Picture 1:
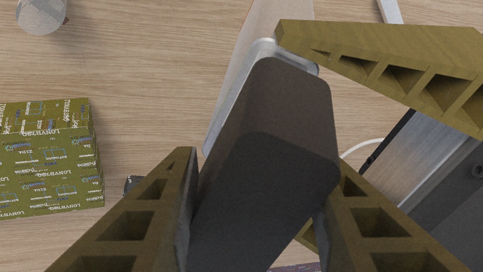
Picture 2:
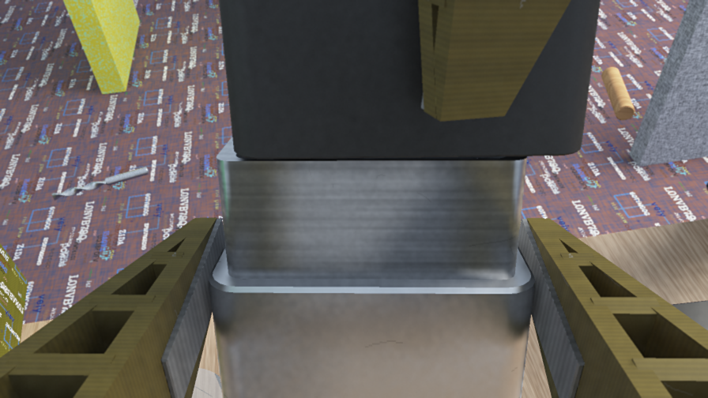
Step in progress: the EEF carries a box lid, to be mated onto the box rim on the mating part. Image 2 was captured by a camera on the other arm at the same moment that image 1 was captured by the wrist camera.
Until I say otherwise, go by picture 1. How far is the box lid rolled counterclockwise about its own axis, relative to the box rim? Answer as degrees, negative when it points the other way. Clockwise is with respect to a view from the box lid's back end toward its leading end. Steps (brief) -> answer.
Across its leading end, its midline runs from (222, 126) to (290, 155)
Matched to the box rim, that would run from (222, 126) to (290, 155)
So it's rolled about 0°
Answer: 0
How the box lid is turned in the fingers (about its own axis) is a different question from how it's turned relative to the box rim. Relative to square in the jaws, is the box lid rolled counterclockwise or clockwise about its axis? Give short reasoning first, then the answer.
Across its leading end, its midline runs from (222, 126) to (290, 155)
Square in the fingers, that would run from (219, 139) to (295, 143)
So it's rolled about 25° clockwise
Answer: clockwise
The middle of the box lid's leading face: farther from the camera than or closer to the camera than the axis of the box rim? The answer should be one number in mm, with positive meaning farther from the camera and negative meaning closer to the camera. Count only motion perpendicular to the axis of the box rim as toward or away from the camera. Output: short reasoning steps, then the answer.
Picture 1: leading end at (257, 141), box rim at (249, 151)
Picture 2: leading end at (403, 137), box rim at (370, 144)
Let g be the gap along the axis, d the offset away from picture 1's camera, and s the offset to the right in picture 1
s ≈ 1.6 mm
In picture 1 it looks -2.8 mm out along the axis: 0.61 g + 0.79 d - 0.01 s = -2.8
In picture 2 it looks 0.9 mm out along the axis: 0.96 g - 0.08 d - 0.27 s = 0.9
Solving: g = 1.0 mm, d = -4.3 mm
Answer: -4.3
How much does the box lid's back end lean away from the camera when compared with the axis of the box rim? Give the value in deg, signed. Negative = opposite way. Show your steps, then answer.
If it were straight, the box lid would be seen about 36° from end-on
It's seen about 37° from end-on
Its back end leans 37 - 36 = 1° farther from the camera, so its leading end points closer to the camera
Answer: 1
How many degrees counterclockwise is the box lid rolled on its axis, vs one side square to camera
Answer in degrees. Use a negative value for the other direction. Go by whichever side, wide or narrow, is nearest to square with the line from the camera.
-18
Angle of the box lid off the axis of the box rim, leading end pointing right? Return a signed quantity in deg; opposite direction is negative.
0
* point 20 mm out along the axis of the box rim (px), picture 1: (240, 206)
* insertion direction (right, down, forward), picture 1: [0.12, -0.57, 0.81]
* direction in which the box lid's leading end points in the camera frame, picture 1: [0.12, -0.58, 0.81]
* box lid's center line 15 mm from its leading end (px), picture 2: (404, 26)
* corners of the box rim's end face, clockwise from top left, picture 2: (236, 130), (506, 130), (531, 160), (212, 161)
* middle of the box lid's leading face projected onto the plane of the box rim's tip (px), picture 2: (403, 144)
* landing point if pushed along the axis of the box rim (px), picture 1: (257, 138)
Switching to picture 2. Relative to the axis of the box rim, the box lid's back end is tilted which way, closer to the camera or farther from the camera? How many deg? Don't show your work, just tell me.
0°
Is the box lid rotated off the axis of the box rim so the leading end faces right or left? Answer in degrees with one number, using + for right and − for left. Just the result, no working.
1
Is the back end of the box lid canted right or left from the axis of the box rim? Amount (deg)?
left, 1°
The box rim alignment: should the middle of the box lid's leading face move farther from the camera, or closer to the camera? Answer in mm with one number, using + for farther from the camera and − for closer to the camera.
0.1
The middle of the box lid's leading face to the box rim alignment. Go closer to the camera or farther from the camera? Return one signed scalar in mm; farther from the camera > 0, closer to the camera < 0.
0.1
